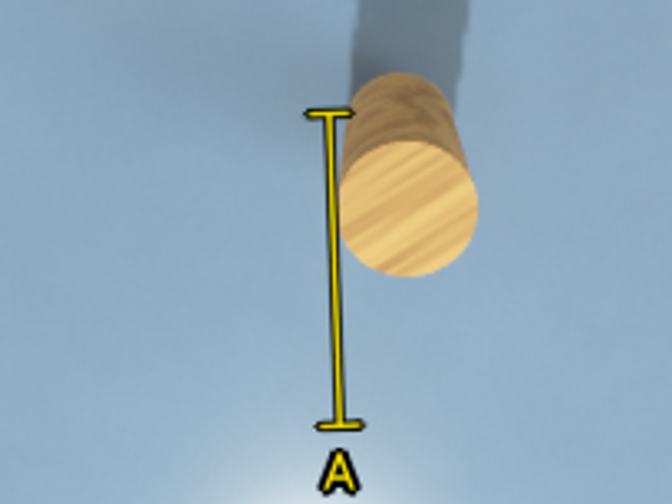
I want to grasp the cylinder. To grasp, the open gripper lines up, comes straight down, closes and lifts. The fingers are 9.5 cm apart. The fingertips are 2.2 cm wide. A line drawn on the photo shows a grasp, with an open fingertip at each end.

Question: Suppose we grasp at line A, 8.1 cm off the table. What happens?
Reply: A finger catches its edge, and pushes it aside.
